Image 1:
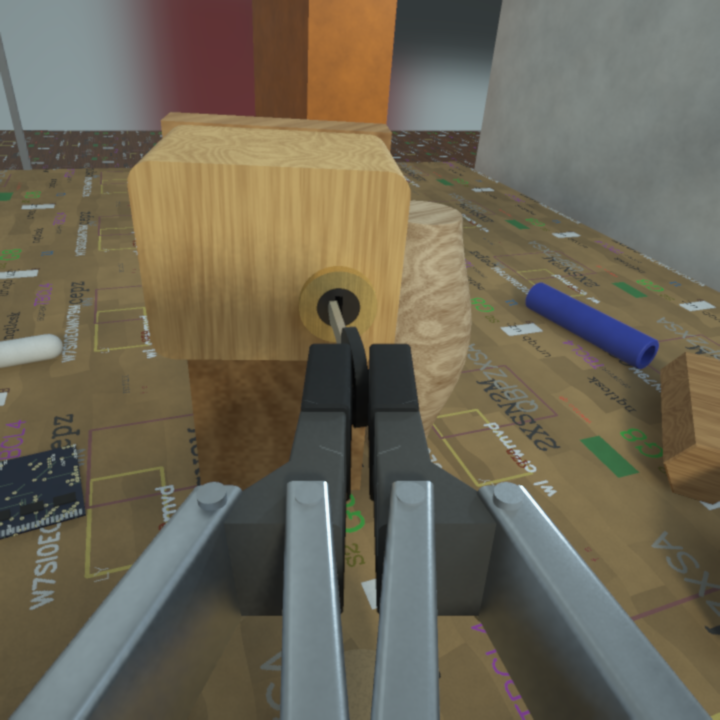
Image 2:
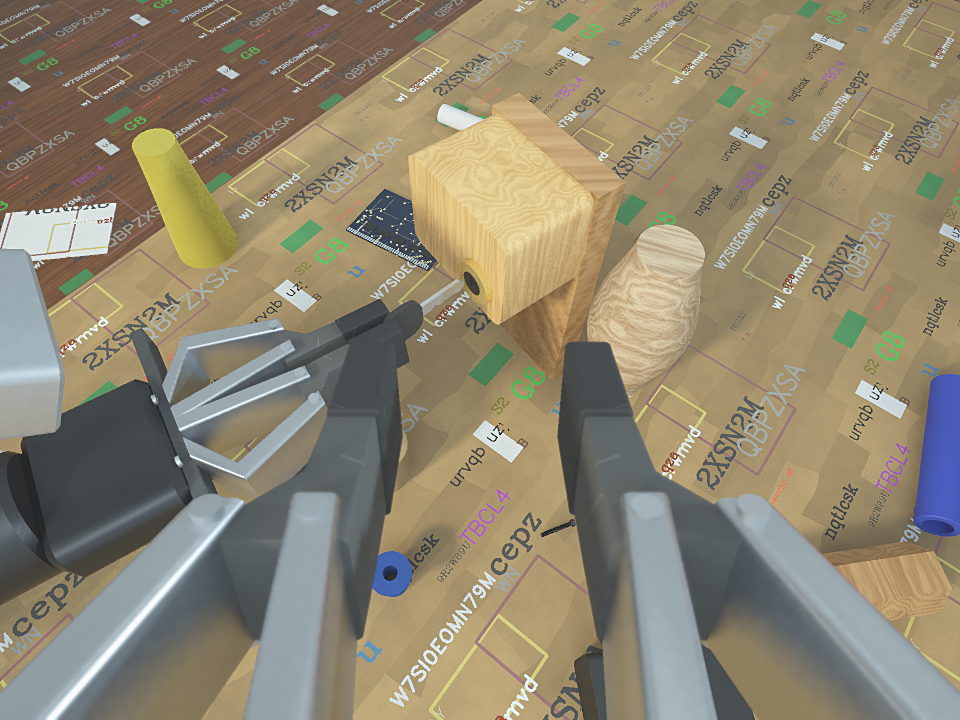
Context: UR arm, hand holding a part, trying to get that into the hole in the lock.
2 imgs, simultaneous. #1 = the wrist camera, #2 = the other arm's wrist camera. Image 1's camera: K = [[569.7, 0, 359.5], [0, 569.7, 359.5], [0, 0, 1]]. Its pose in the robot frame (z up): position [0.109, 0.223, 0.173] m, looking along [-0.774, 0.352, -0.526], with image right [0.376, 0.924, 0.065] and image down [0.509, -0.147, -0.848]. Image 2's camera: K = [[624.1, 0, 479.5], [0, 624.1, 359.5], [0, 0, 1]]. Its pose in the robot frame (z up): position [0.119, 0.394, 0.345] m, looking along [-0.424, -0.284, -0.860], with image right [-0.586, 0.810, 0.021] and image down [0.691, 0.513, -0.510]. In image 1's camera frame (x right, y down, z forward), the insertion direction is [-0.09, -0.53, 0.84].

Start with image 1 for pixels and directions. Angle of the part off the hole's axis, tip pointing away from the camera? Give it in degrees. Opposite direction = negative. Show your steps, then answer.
Tip at [331, 308]
30 mm back along its center line: [348, 359]
If it were straight, that would be at [337, 361]
The difference has a component of 0.7 px toward the camera
At about 3.28 px/mm, that's 0.7 / 3.28 = 0.2 mm
Its rear end leans asin(0.2 / 30) = 0° that way
Answer: 0
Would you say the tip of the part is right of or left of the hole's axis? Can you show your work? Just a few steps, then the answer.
Tip at [331, 308], hole at [338, 308]
Gap along the axis ≈ 3.9 mm
Pushed straight in, it lands at [331, 302]
Its miss has a component of 6.6 px left
Scale that way ≈ 3.24 px/mm
Offset = 6.6 / 3.24 = 2.0 mm
Answer: left
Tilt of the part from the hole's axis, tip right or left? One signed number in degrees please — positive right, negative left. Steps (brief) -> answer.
Tip at [331, 308]
30 mm back along its center line: [348, 359]
If it were straight, that would be at [337, 361]
The difference has a component of 11.5 px right
At about 3.88 px/mm, that's 11.5 / 3.88 = 3.0 mm
Its rear end leans asin(3.0 / 30) = 6° that way, so its tip points left
Answer: -6
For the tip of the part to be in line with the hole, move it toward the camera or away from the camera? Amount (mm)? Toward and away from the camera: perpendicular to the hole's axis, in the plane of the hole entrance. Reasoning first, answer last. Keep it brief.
Image 1: tip at [331, 308], hole at [338, 308]
Image 2: tip at [462, 282], hole at [471, 283]
Let g be the gap along the axis, d the offset away from image 1's camera, and s the offset to the right in image 1
s ≈ -2.0 mm
In image 1 it looks -0.1 mm out along the axis: 0.45 g + 0.89 d + 0.01 s = -0.1
In image 2 it looks 3.5 mm out along the axis: 0.93 g + 0.29 d - 0.24 s = 3.5
Solving: g = 3.9 mm, d = -2.1 mm
Answer: away, 2.1 mm
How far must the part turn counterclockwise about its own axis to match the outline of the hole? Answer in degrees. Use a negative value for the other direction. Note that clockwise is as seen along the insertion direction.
-4
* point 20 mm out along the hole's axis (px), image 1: [342, 340]
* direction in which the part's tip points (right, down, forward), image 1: [-0.18, -0.51, 0.84]
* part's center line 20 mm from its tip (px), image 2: [432, 303]
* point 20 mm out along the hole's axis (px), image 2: [439, 302]
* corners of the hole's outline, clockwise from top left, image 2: [470, 276], [473, 280], [473, 290], [470, 286]
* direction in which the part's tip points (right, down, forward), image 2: [0.74, -0.56, 0.38]
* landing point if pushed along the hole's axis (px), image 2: [469, 278]
